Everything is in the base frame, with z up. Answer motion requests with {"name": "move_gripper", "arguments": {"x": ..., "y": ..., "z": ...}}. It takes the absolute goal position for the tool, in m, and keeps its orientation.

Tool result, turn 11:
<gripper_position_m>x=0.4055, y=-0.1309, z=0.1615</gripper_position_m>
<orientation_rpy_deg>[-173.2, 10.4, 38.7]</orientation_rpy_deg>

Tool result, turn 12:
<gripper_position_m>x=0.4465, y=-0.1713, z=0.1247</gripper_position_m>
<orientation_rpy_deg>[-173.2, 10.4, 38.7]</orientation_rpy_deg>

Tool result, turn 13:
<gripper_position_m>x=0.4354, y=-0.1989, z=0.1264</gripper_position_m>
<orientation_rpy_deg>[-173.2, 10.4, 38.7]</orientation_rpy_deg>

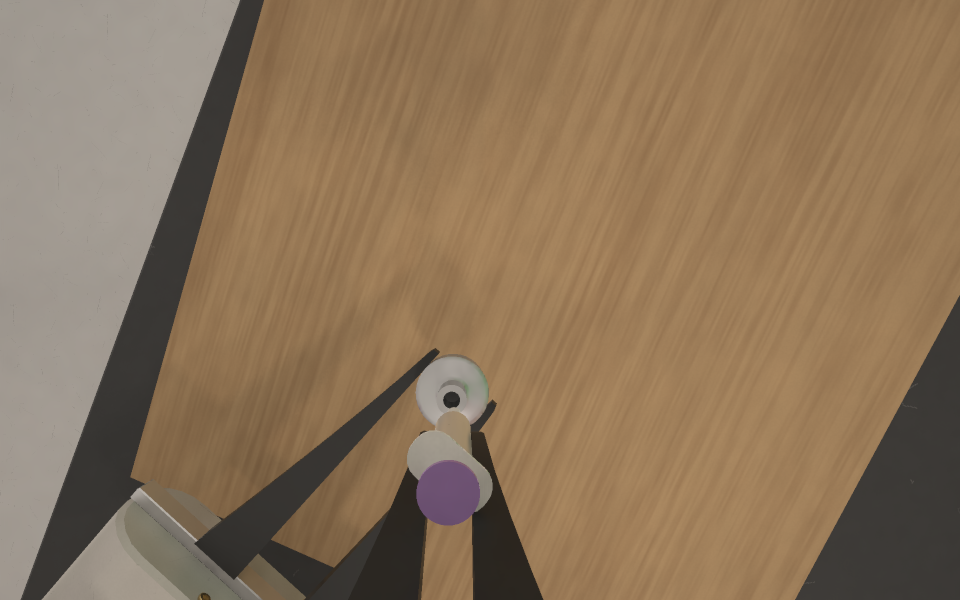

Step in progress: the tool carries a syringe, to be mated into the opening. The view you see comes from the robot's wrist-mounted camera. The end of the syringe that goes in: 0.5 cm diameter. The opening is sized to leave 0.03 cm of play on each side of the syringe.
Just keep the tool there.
{"name": "move_gripper", "arguments": {"x": 0.4354, "y": -0.1989, "z": 0.1264}}
